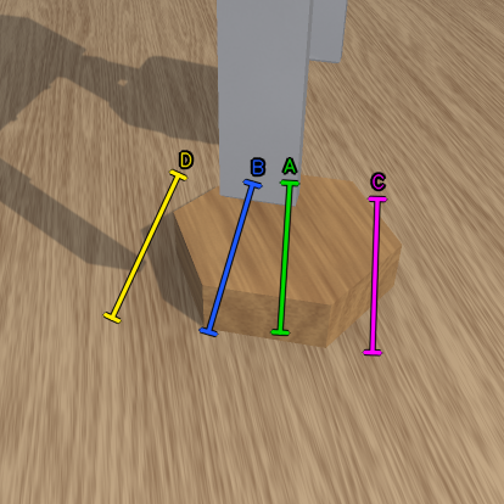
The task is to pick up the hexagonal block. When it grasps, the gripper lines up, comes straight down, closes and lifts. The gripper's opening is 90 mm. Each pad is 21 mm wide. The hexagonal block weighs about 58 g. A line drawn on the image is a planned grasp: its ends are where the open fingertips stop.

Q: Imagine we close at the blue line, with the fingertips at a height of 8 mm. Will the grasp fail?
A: No
